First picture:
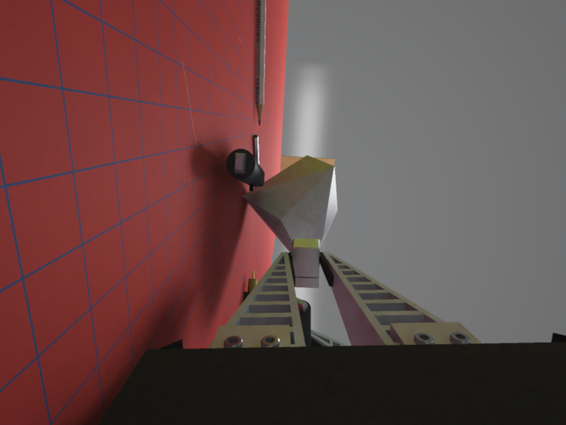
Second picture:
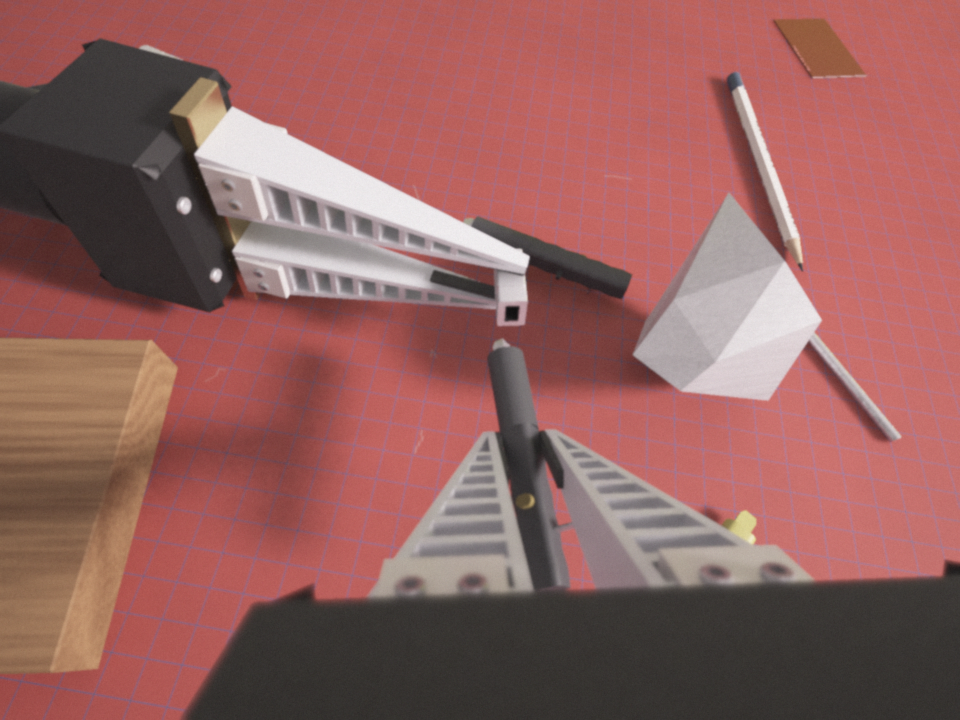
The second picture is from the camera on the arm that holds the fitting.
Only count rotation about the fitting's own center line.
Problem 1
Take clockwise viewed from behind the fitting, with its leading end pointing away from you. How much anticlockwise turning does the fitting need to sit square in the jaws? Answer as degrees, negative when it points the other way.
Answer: -30
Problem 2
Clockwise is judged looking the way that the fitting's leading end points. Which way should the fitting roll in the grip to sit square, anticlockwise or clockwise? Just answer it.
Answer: clockwise
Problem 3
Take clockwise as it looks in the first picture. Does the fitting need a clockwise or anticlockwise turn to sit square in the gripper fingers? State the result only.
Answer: anticlockwise
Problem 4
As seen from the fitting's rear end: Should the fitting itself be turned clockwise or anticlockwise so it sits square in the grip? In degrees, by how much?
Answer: clockwise, 30°
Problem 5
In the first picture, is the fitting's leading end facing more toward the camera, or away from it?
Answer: toward
